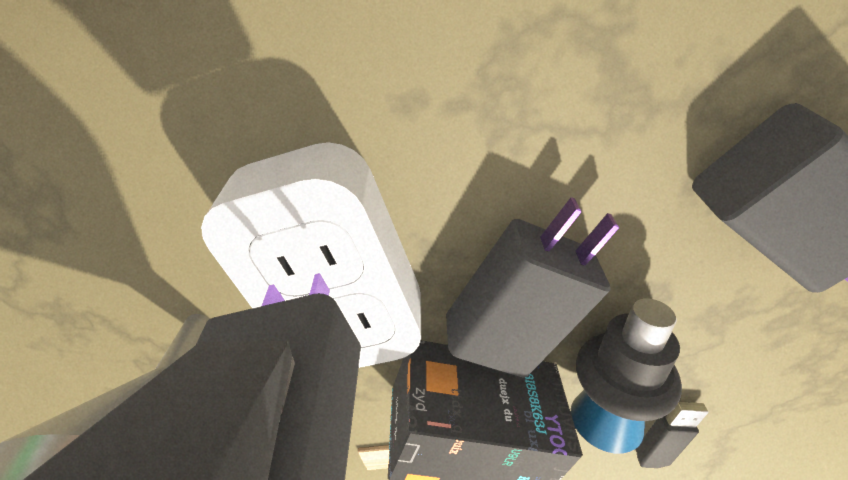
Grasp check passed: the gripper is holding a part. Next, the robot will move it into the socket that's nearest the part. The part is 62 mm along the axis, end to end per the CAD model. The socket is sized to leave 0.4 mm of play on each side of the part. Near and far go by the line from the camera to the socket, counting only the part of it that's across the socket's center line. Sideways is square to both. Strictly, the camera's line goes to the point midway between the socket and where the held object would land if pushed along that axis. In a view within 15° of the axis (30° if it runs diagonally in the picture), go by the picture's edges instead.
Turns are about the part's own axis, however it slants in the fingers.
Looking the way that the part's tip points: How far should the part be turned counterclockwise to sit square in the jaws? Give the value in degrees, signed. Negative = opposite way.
-17
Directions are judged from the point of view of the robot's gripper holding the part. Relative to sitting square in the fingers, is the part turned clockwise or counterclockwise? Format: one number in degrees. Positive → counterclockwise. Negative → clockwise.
17
